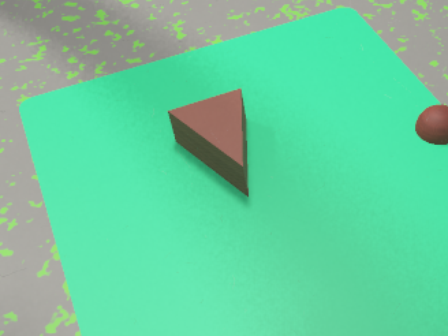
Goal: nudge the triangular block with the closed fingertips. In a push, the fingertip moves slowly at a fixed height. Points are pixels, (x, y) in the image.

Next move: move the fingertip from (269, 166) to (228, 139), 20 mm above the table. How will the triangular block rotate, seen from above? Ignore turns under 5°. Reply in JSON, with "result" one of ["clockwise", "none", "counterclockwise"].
{"result": "clockwise"}
